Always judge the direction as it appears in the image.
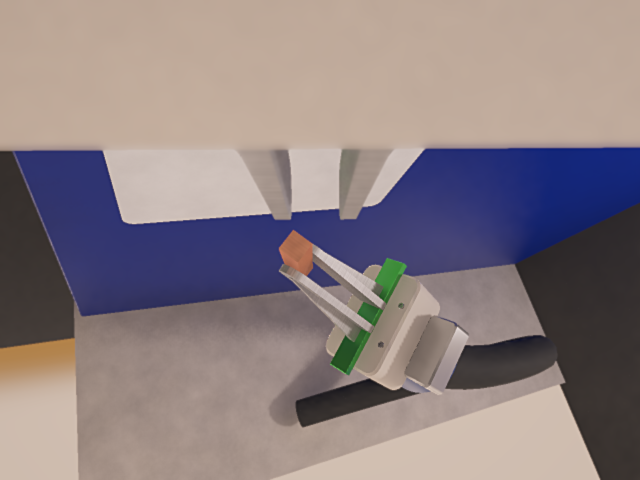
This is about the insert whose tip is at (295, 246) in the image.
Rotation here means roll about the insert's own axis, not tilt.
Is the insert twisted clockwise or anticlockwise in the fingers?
Clockwise

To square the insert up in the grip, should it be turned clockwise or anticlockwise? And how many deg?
Anticlockwise, 7°
